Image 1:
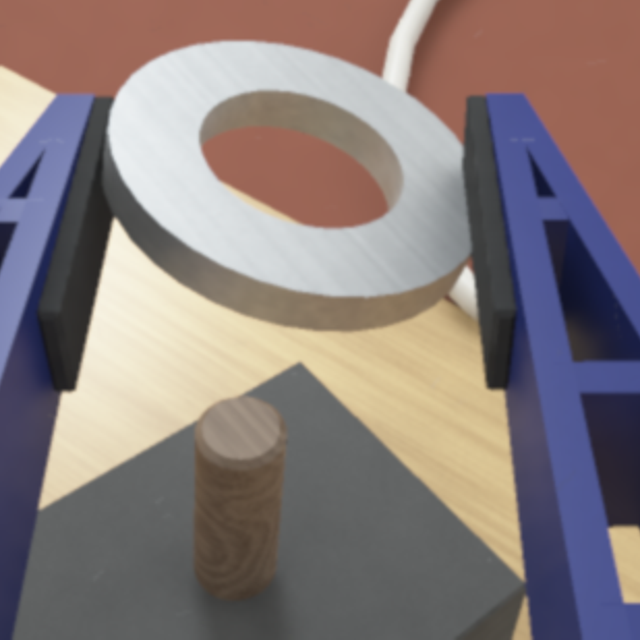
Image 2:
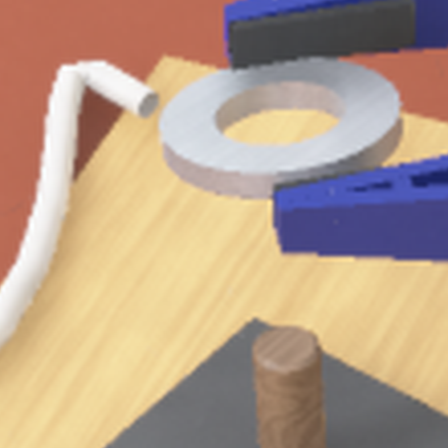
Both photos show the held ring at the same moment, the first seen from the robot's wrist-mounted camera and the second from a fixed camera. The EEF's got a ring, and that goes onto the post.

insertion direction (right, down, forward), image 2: [0.01, 0.72, 0.69]
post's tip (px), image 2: [286, 344]
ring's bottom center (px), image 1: [290, 192]

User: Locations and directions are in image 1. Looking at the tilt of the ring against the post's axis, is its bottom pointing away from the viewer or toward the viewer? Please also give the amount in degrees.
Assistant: 1° toward
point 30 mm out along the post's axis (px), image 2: [277, 214]
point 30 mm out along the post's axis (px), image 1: [248, 258]
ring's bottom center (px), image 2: [283, 140]
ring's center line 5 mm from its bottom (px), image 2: [280, 114]
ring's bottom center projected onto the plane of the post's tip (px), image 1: [273, 444]
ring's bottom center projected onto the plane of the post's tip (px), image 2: [295, 326]
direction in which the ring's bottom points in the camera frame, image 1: [-0.29, 0.76, 0.58]

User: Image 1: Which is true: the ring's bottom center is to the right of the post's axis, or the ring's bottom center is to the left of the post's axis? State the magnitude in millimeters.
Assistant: 4.2 mm right
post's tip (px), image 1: [241, 427]

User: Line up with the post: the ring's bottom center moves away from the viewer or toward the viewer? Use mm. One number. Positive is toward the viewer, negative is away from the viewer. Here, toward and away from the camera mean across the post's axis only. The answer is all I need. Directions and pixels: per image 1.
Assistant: -2.5

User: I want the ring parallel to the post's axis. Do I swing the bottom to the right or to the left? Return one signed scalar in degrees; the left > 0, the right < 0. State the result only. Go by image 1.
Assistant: -12

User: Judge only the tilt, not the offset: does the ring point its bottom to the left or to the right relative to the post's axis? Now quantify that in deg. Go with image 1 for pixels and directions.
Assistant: 12° left
